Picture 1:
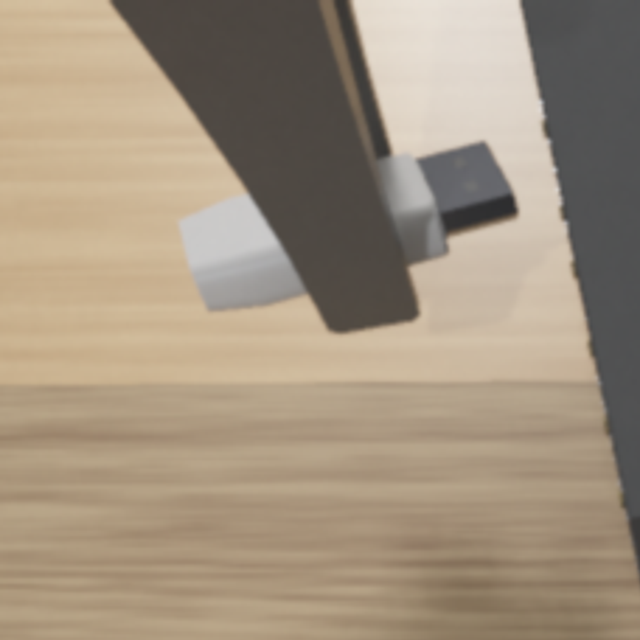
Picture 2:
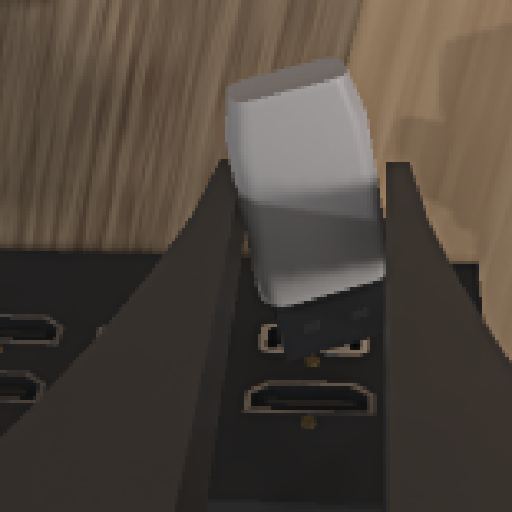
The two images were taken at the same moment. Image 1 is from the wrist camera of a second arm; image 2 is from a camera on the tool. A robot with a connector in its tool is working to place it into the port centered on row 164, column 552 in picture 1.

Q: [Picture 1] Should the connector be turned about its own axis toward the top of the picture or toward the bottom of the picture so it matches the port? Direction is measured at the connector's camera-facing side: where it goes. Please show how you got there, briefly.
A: Across its tip, its midline runs from (500, 165) to (509, 199)
Matched to the port, that would run from (501, 168) to (507, 196)
So it's rolled about 17° toward the top of the picture
So: down

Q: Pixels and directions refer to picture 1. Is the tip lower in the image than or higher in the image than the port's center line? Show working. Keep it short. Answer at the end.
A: Tip at (504, 182), port at (552, 164)
Gap along the axis ≈ 6.0 mm
Pushed straight in, it lands at (554, 174)
Its miss has a component of 9.7 px toward the bottom of the picture
Scale that way ≈ 9.04 px/mm
Offset = 9.7 / 9.04 = 1.1 mm
So: lower

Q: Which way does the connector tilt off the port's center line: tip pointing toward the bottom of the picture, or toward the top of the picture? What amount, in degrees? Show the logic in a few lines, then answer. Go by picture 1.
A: Tip at (504, 182)
30 mm back along its center line: (252, 250)
If it were straight, that would be at (248, 225)
The difference has a component of 25.5 px toward the bottom of the picture
At about 9.19 px/mm, that's 25.5 / 9.19 = 2.8 mm
Its rear end leans asin(2.8 / 30) = 5° that way, so its tip points toward the top of the picture
So: 5 degrees up

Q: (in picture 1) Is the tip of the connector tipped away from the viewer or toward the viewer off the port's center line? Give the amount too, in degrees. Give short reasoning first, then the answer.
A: If it were straight, the connector would be seen about 92° from end-on
It's seen about 84° from end-on
Its rear end leans 92 - 84 = 8° toward the viewer, so its tip points away from the viewer
So: 8 degrees away

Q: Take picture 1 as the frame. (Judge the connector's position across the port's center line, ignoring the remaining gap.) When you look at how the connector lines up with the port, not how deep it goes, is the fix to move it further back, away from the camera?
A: No
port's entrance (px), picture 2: (309, 397)
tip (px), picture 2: (336, 338)
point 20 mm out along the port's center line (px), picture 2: (309, 262)
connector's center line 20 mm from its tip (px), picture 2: (310, 203)
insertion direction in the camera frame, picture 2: [-0.01, 0.91, 0.42]
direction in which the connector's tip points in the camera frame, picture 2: [0.15, 0.88, 0.44]
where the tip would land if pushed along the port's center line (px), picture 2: (336, 377)
